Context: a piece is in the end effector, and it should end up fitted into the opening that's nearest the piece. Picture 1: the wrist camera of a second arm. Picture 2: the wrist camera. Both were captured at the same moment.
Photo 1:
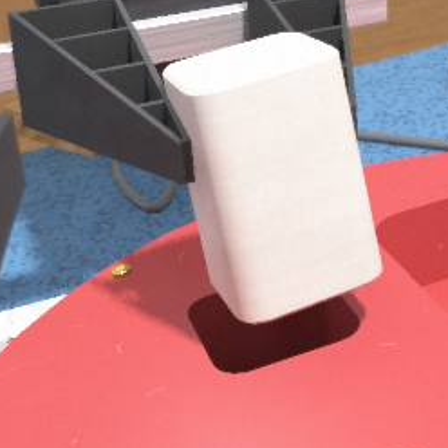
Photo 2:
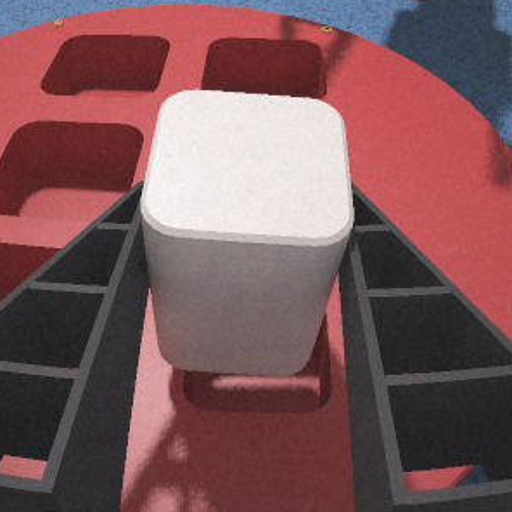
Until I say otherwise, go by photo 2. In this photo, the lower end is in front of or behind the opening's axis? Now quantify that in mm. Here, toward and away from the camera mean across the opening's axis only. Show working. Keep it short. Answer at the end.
Photo 2: lower end at (236, 308), opening at (258, 349)
Photo 1: lower end at (294, 276), opening at (271, 316)
Let g be the gap along the axis, d the offset away from photo 2's camera, and s the offset to the right in photo 2
s ≈ -5.9 mm
In photo 2 it looks 10.6 mm out along the axis: 0.54 g + 0.84 d + 0.03 s = 10.6
In photo 1 it looks 8.7 mm out along the axis: 0.85 g - 0.51 d - 0.15 s = 8.7
Solving: g = 12.2 mm, d = 5.0 mm
So: behind, 5.0 mm
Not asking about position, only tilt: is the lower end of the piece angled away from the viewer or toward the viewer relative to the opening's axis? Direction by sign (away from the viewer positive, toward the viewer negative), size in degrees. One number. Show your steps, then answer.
Lower end at (236, 308)
50 mm back along its center line: (247, 184)
If it were straight, that would be at (235, 163)
The difference has a component of 19.3 px toward the viewer
At about 3.28 px/mm, that's 19.3 / 3.28 = 5.9 mm
Its back end leans asin(5.9 / 50) = 7° that way, so its lower end points away from the viewer
So: 7
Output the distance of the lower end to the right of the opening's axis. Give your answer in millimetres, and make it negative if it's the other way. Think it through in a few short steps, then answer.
Lower end at (236, 308), opening at (258, 349)
Gap along the axis ≈ 12.2 mm
Pushed straight in, it lands at (236, 334)
Its miss has a component of 21.7 px to the left
Scale that way ≈ 3.68 px/mm
Offset = 21.7 / 3.68 = 5.9 mm
So: -5.9
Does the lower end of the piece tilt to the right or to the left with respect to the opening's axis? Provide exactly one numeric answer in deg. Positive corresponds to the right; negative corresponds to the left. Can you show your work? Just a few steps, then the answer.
Lower end at (236, 308)
50 mm back along its center line: (247, 184)
If it were straight, that would be at (235, 163)
The difference has a component of 13.1 px to the right
At about 4.96 px/mm, that's 13.1 / 4.96 = 2.6 mm
Its back end leans asin(2.6 / 50) = 3° that way, so its lower end points to the left
So: -3
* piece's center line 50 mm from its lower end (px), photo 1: (254, 90)
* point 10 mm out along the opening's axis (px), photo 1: (267, 282)
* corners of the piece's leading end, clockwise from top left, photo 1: (209, 276), (334, 232), (387, 277), (248, 329)
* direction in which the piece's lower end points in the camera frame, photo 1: [0.19, 0.97, 0.17]
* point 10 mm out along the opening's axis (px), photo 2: (258, 329)
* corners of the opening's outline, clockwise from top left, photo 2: (193, 291), (325, 295), (333, 412), (180, 409)
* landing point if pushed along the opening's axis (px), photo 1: (300, 319)
